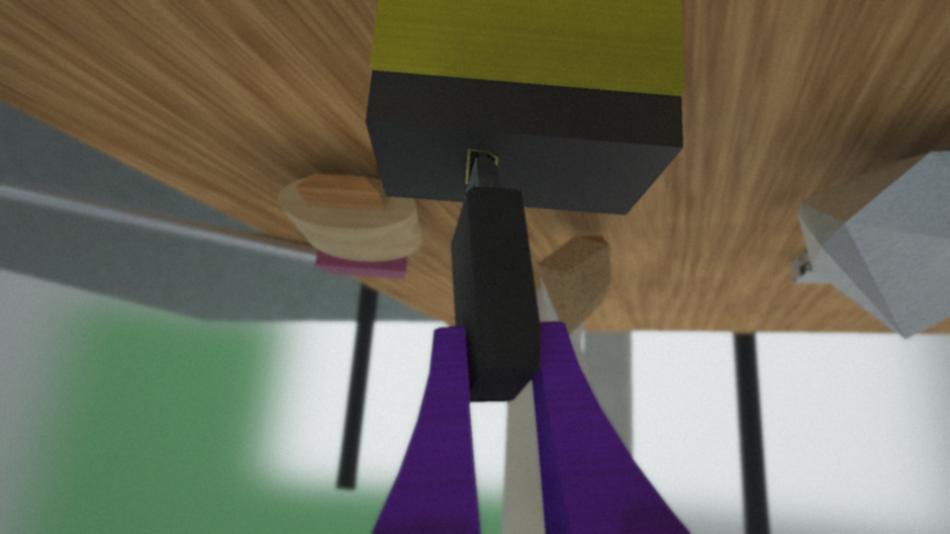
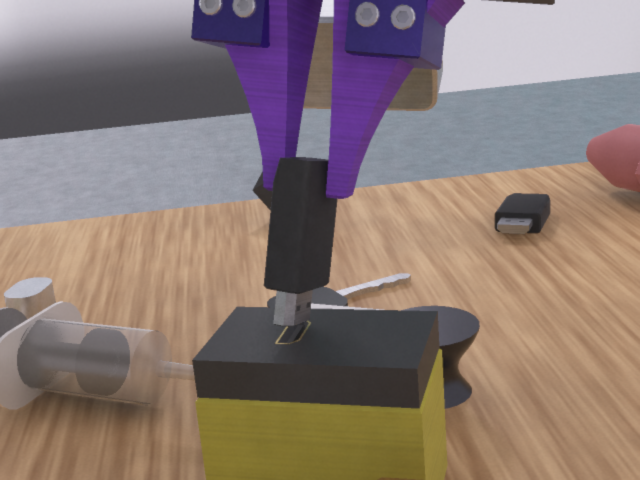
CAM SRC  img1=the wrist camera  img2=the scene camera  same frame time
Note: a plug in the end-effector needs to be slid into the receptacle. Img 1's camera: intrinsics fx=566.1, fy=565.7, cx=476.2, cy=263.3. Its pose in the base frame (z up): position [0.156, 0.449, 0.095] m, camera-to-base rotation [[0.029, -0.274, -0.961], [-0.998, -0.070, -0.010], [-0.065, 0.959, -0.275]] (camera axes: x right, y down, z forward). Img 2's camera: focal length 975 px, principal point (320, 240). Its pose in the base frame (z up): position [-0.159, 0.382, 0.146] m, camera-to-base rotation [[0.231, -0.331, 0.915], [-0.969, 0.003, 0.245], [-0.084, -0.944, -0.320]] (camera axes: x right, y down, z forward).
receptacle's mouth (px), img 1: (481, 168)
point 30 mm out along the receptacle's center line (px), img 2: (283, 217)
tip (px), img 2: (293, 321)
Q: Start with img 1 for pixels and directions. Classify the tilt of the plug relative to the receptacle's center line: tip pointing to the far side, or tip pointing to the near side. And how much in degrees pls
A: far side, 14°
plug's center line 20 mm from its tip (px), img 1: (489, 271)
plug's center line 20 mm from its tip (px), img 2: (301, 242)
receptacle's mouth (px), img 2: (294, 331)
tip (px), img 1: (480, 180)
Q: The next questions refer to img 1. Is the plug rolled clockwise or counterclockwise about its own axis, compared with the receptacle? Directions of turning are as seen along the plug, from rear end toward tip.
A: clockwise
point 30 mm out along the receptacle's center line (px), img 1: (471, 321)
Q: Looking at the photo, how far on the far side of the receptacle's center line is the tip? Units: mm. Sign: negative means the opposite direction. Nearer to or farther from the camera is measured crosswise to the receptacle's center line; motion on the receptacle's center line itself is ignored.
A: 0
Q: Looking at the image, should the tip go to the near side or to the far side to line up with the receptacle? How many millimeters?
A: 0 mm
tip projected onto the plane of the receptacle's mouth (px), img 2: (294, 331)
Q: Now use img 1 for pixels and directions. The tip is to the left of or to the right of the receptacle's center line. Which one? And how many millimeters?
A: 0 mm
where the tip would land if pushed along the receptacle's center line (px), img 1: (481, 168)
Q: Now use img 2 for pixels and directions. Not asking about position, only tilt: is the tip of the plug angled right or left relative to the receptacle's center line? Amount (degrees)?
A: left, 11°
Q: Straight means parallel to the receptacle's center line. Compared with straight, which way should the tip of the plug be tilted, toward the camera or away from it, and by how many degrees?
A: Away from the camera, 11°
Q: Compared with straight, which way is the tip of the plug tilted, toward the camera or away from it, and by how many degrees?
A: Toward the camera, 11°
